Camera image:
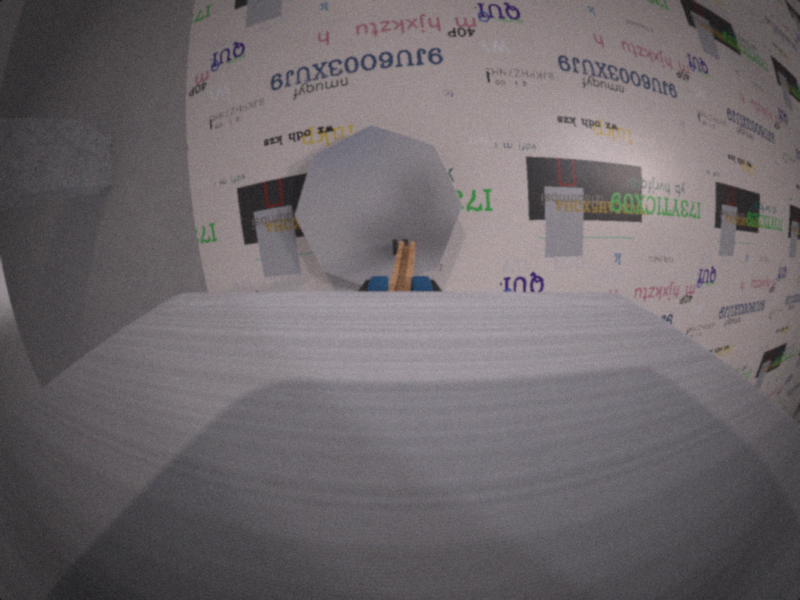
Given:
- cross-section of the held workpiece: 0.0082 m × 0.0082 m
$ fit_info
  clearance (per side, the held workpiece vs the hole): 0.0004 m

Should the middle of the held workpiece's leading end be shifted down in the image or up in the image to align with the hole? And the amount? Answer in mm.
Down, 1 mm
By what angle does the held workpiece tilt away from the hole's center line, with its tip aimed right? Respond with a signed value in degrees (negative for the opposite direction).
1
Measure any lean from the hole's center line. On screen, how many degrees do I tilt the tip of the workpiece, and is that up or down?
11°, down
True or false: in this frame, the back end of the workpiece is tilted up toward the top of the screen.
False
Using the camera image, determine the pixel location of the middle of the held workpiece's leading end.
[407, 248]
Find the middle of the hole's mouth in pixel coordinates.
[400, 247]
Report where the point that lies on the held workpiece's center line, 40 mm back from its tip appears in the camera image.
[402, 281]
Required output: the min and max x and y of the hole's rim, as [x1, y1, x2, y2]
[392, 239, 408, 255]
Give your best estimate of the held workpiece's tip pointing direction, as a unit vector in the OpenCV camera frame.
[0.08, -0.49, 0.87]
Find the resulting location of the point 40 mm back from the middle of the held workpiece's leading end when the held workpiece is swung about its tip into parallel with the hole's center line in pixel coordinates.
[403, 264]
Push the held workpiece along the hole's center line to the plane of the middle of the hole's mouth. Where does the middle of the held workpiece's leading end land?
[408, 245]
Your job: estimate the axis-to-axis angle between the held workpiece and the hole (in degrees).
11°
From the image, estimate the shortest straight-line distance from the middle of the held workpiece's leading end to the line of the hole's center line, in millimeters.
4 mm
